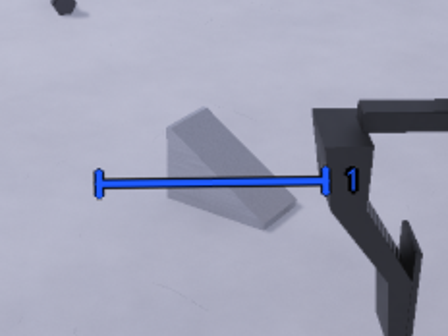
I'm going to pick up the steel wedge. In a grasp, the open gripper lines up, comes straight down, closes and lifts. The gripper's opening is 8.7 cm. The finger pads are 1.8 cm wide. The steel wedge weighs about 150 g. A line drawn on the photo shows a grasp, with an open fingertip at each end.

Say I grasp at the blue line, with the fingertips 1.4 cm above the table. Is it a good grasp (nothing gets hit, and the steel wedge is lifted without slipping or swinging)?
No.
